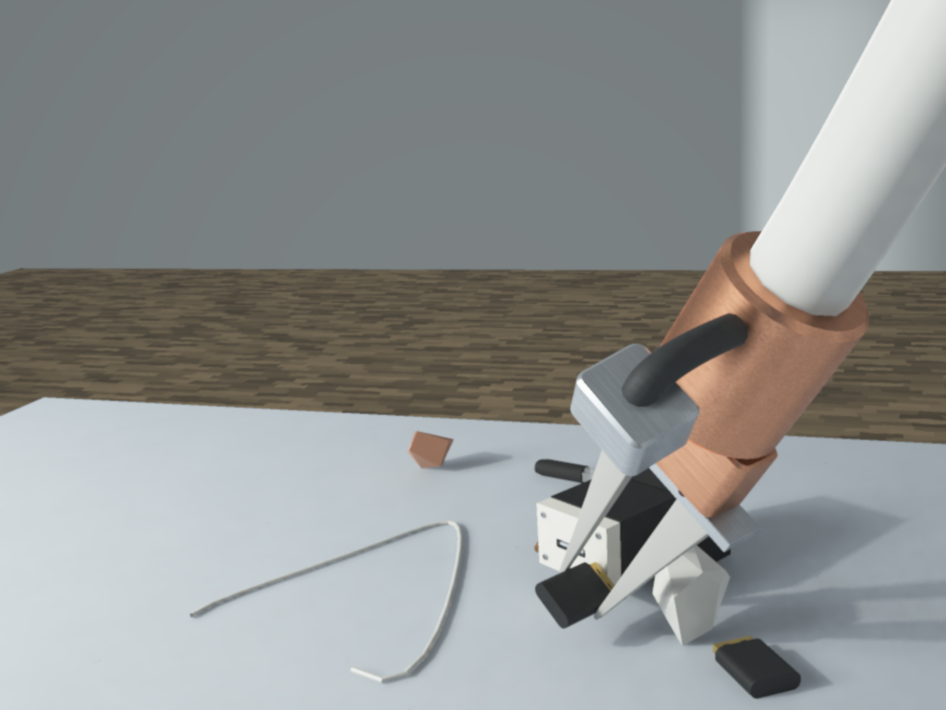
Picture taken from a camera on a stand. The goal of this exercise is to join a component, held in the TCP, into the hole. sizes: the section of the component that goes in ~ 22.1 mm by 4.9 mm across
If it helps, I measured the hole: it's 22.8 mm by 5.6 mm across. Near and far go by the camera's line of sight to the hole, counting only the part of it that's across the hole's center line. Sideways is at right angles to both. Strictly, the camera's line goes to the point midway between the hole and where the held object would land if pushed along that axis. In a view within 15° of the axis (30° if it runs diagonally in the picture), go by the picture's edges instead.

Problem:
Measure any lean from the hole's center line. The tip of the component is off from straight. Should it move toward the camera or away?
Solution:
away
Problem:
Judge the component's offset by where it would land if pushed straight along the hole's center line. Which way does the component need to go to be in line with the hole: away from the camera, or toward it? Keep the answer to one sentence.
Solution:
It needs to go away from the camera.
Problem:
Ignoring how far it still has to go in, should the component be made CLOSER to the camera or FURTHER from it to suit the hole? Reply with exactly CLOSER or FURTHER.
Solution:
FURTHER
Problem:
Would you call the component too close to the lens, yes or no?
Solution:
Yes
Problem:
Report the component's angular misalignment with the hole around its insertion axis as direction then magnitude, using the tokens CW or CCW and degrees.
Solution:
CW 35
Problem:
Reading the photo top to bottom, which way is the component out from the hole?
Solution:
Toward the bottom
